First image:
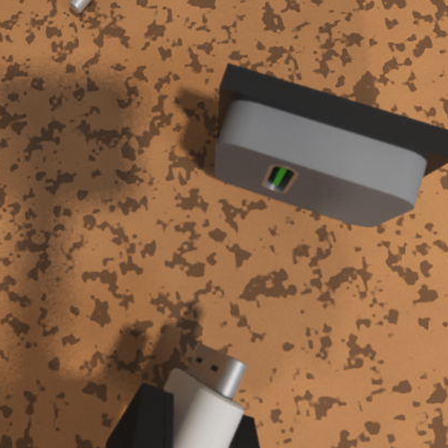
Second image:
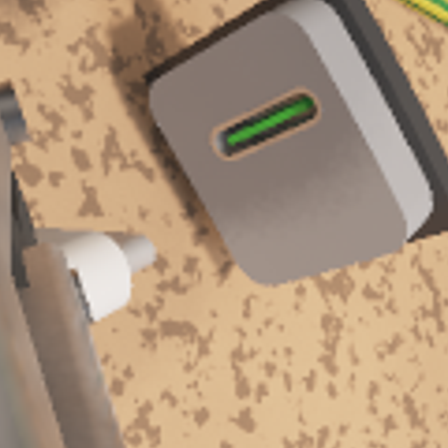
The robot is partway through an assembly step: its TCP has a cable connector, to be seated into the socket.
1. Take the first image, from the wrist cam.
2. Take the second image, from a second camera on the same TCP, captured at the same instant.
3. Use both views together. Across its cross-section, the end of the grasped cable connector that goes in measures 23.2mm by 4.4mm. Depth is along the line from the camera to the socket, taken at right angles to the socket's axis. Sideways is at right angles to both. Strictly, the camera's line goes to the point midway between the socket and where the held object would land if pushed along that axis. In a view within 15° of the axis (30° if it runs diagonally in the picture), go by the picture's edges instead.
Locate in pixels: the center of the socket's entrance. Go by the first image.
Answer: [278, 179]
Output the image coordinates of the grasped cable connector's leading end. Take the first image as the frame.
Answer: [222, 353]
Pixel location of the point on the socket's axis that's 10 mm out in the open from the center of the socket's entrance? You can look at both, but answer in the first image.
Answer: [265, 220]
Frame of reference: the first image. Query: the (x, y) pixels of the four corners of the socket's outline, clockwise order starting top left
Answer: [274, 164], [296, 171], [282, 192], [264, 186]
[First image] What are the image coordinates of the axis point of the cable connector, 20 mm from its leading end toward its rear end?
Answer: [180, 442]
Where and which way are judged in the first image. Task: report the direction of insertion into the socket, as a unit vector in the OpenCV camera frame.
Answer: [0.33, -0.93, 0.17]
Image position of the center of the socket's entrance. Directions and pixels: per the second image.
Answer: [263, 126]
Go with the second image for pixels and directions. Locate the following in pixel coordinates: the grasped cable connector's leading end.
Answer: [90, 245]
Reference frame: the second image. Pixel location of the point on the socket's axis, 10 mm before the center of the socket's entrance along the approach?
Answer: [228, 150]
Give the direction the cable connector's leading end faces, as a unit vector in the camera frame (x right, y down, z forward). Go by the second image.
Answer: [0.71, -0.31, 0.63]
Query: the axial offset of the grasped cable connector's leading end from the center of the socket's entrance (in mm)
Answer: 40.7 mm
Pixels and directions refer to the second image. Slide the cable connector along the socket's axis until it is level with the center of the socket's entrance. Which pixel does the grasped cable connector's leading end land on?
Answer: [258, 128]
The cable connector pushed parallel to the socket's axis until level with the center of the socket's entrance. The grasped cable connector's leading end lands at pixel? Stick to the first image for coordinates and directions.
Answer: [278, 181]
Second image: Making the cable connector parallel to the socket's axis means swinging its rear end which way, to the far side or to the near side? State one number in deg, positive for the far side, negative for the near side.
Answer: 7.0
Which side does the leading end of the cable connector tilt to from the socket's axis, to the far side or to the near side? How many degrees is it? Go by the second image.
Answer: far side, 7.0 deg
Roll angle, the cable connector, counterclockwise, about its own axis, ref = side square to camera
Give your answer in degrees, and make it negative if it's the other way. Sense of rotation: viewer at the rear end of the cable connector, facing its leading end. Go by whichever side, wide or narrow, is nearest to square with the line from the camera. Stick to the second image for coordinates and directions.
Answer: -20.9
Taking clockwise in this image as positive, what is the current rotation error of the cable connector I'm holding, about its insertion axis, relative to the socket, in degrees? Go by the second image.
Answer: +19.1°
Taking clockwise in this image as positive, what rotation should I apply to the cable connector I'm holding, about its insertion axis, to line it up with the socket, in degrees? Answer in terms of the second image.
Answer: -19.1°
